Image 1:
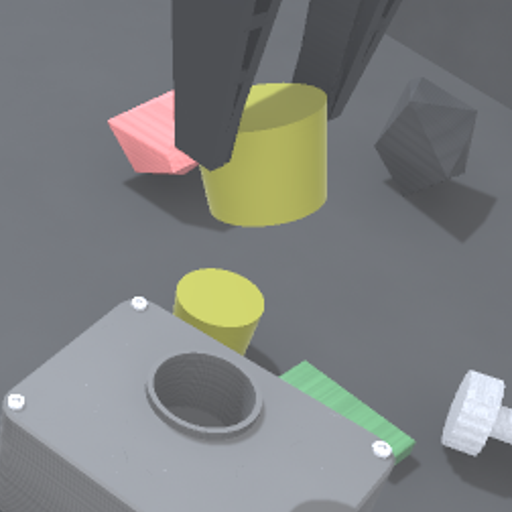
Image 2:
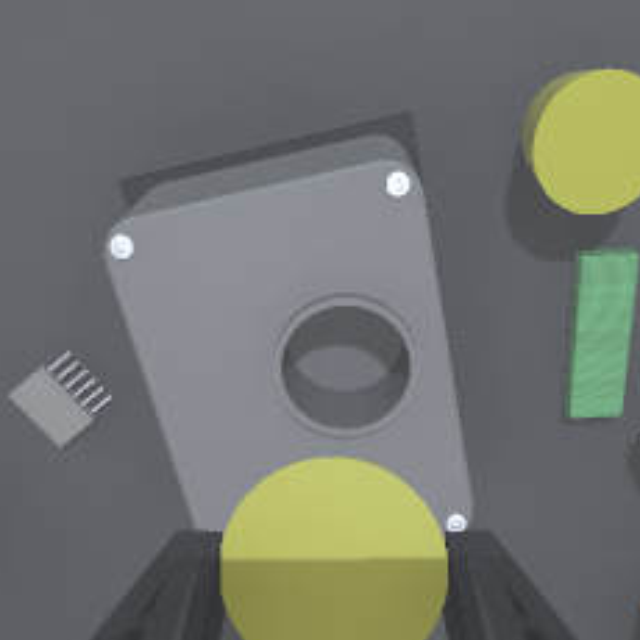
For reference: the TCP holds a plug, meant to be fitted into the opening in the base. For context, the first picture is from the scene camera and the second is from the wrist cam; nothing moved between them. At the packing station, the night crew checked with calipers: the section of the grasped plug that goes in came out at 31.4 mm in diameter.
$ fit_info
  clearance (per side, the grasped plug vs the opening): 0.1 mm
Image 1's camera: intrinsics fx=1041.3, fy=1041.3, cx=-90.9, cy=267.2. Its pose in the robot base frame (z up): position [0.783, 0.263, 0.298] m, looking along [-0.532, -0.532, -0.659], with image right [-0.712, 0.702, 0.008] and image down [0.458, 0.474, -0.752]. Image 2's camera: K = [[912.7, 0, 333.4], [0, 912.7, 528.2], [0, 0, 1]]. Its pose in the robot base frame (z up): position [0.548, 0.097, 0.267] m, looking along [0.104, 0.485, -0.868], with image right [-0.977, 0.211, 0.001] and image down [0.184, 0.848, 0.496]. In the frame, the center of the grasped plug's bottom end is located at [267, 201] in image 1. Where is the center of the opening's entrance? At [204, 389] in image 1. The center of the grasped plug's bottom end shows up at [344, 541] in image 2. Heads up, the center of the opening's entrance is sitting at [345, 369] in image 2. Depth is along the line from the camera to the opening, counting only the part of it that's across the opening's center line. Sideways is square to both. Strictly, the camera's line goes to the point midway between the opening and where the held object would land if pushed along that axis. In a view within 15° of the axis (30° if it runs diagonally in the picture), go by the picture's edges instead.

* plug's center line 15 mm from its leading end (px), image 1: [261, 148]
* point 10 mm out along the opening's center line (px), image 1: [210, 367]
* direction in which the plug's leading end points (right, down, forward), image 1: [0.25, 0.87, 0.42]
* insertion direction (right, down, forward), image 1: [-0.01, 0.75, 0.66]
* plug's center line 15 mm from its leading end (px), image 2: [338, 557]
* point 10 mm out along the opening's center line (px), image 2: [346, 384]
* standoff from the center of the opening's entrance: 76.9 mm
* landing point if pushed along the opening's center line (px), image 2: [341, 382]
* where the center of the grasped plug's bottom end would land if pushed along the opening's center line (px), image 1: [209, 397]

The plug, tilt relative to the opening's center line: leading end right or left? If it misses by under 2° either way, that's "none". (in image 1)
right

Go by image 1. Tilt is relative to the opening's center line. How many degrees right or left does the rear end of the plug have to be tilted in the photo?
19.7° right.

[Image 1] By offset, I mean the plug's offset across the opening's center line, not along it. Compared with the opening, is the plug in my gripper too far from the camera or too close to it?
It's too close to the camera.

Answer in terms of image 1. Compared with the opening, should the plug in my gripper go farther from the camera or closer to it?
It should go farther from the camera.

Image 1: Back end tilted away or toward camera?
away

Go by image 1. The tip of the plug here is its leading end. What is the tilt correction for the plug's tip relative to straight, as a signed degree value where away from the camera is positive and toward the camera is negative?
+8.3°

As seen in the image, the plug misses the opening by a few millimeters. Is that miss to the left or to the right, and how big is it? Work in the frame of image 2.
To the left, 1.2 mm

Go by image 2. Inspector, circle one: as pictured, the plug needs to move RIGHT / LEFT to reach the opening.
Right
